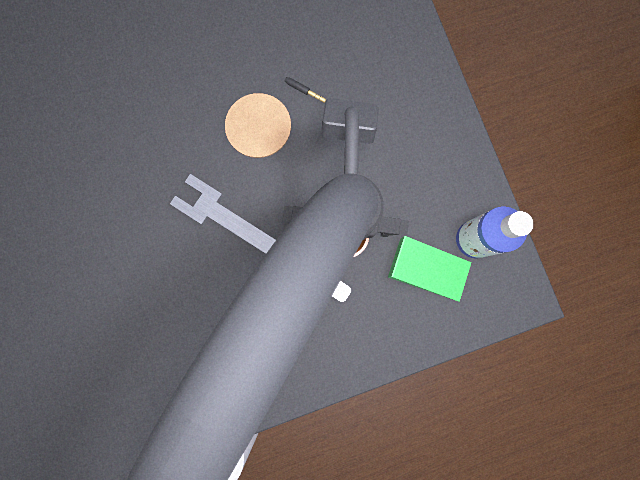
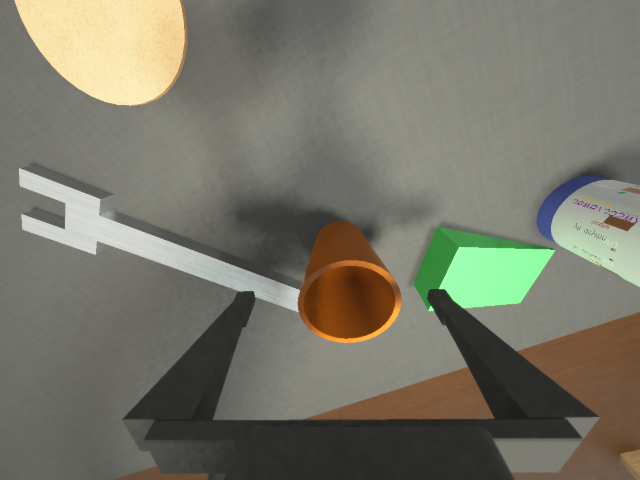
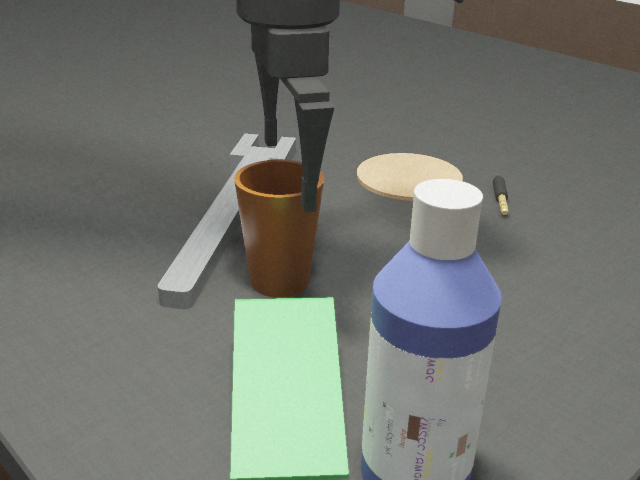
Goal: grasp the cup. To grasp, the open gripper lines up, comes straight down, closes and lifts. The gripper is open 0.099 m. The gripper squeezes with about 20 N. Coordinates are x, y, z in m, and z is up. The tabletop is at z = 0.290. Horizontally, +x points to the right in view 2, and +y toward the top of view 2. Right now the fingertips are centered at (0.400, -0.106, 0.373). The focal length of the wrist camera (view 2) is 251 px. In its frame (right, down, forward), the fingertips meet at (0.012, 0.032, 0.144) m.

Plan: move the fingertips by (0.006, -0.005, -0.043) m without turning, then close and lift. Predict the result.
It's held firmly, and lifts cleanly.

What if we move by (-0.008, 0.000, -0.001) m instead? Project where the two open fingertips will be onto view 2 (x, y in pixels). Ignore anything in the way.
(242, 294) and (412, 292)

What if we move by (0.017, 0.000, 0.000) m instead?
(284, 296) and (457, 294)

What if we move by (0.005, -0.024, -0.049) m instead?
(279, 281) and (404, 280)

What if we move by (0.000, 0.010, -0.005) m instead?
(255, 276) and (426, 274)
